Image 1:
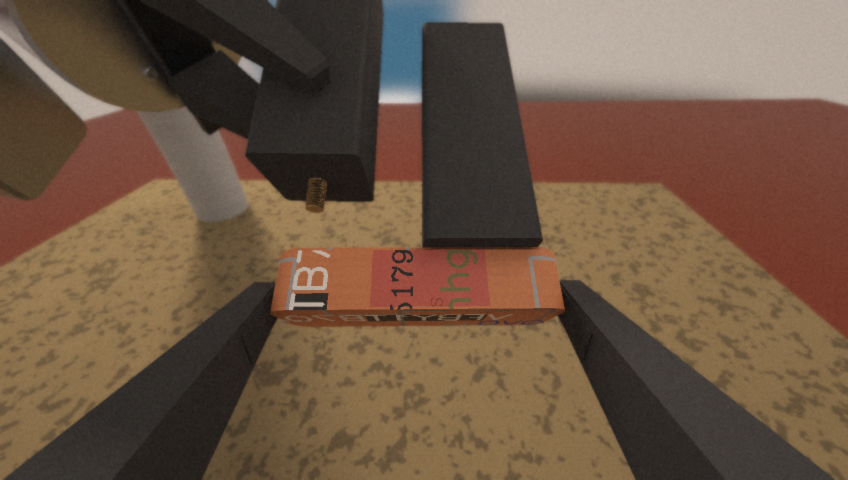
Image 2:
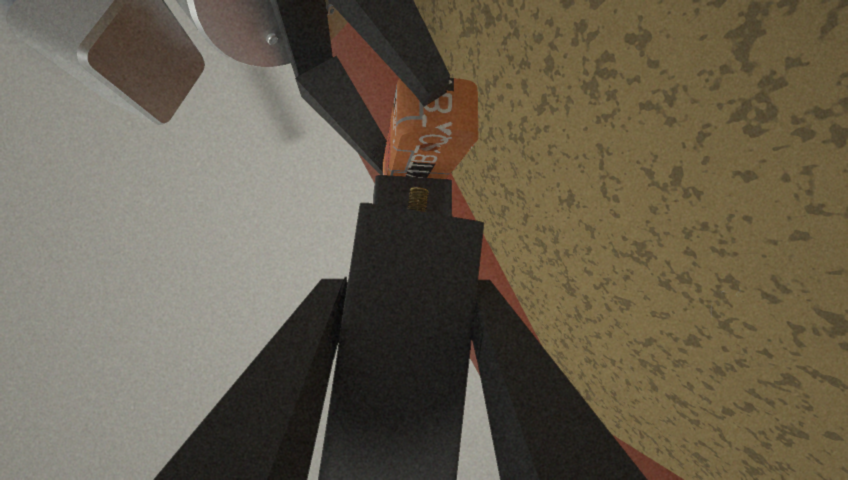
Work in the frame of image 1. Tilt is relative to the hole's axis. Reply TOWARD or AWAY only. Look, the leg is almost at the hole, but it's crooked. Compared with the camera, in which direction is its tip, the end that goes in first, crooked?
AWAY

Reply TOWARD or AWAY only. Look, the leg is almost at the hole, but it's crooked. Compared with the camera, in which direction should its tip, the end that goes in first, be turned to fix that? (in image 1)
TOWARD

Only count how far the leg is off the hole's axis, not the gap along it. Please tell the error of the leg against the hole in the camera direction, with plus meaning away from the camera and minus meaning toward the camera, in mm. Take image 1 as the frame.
-3 mm

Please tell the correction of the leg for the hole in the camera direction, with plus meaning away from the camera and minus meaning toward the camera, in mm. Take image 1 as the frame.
+3 mm

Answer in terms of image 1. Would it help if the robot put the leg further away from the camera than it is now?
Yes

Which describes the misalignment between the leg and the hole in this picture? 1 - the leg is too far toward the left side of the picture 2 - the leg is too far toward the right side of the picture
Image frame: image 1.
1

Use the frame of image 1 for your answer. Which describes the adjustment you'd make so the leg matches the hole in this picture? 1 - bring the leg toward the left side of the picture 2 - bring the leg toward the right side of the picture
2
